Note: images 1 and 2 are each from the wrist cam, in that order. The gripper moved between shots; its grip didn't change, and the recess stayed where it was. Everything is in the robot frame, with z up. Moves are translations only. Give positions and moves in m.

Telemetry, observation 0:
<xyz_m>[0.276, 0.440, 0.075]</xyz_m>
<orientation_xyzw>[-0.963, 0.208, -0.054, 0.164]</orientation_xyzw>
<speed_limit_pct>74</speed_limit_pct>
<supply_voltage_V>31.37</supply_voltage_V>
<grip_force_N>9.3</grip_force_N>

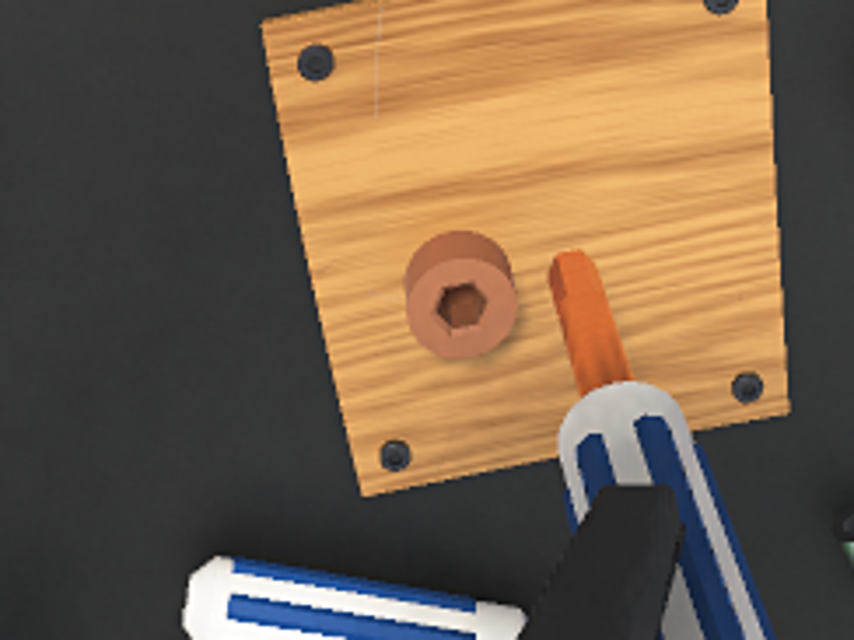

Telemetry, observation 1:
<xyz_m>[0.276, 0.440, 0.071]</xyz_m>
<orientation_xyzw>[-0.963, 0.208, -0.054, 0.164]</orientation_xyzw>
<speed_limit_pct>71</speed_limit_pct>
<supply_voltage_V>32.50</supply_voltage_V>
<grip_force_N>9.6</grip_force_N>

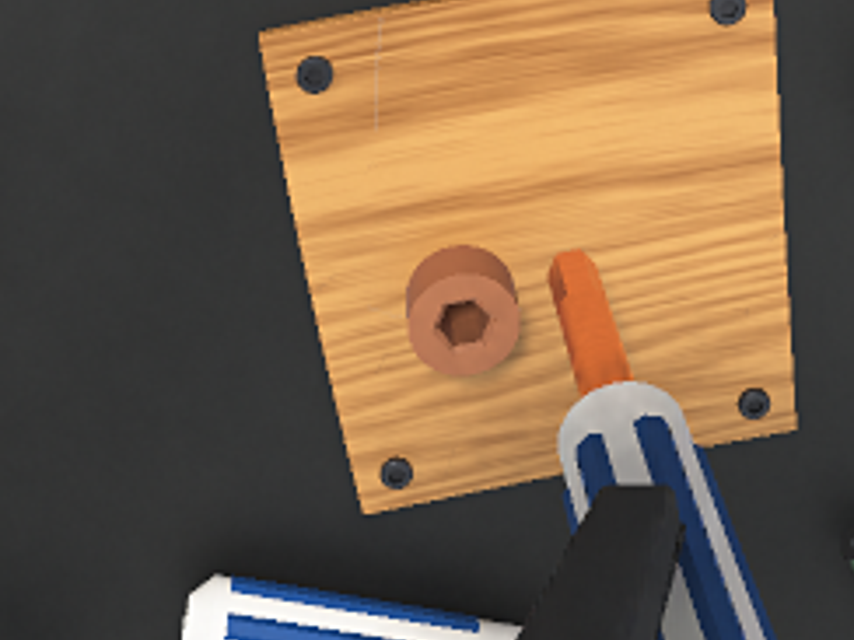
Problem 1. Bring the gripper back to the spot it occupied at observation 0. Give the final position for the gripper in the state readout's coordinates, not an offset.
[0.276, 0.440, 0.075]
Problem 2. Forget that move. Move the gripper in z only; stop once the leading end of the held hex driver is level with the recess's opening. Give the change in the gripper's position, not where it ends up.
[0.000, 0.000, -0.002]
